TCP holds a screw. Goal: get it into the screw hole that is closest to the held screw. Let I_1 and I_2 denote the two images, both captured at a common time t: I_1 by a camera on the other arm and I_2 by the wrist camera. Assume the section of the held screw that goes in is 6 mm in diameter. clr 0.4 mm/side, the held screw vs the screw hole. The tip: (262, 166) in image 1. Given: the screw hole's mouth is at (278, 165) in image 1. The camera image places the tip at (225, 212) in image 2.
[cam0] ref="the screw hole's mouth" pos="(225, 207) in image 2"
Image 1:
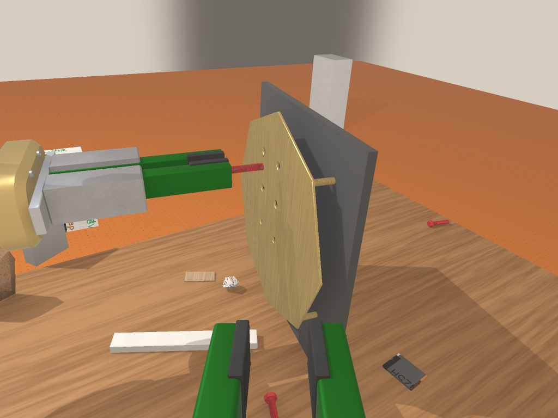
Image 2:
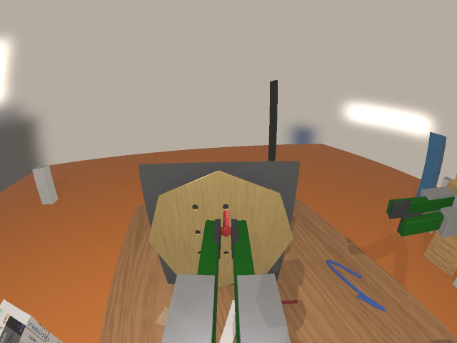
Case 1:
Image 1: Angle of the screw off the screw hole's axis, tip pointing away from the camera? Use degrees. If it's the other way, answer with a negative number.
-2
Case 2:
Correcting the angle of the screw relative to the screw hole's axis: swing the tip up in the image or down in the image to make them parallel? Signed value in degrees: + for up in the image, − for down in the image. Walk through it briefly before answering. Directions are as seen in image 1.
Tip at (262, 166)
20 mm back along its center line: (238, 169)
If it were straight, that would be at (238, 168)
The difference has a component of 0.5 px down in the image
At about 1.3 px/mm, that's 0.5 / 1.3 = 0.4 mm
Its back end leans asin(0.4 / 20) = 1° that way, so its tip points up in the image
Answer: -1
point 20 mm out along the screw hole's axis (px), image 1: (254, 168)
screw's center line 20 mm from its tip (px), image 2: (225, 224)
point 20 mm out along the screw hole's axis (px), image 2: (226, 216)
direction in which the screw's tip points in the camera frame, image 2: [0.00, -0.35, 0.94]
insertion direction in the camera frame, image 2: [-0.03, -0.32, 0.95]
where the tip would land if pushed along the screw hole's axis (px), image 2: (225, 206)
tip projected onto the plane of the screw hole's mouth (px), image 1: (278, 164)
